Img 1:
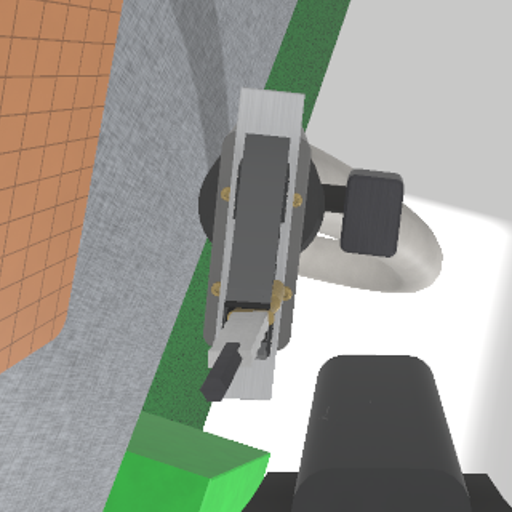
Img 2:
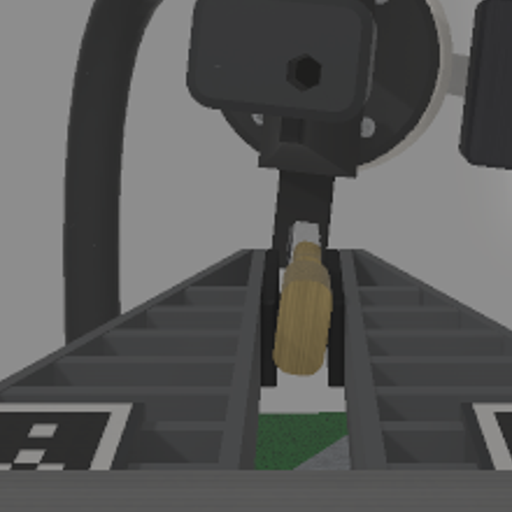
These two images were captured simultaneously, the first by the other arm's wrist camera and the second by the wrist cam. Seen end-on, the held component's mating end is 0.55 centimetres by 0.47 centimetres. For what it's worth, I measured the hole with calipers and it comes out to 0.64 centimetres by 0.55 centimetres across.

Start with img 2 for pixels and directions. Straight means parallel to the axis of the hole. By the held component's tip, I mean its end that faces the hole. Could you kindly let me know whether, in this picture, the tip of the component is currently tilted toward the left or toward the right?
The tip is tilted toward the left.
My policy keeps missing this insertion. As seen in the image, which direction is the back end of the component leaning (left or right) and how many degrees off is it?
Right, 5 degrees
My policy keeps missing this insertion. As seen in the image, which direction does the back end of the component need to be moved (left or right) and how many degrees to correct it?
Left, 5 degrees
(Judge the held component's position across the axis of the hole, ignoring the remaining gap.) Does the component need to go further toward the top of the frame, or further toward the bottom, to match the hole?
Further toward the top
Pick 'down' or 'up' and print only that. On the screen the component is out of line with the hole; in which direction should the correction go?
up
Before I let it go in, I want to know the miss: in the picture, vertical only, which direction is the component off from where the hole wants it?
Down
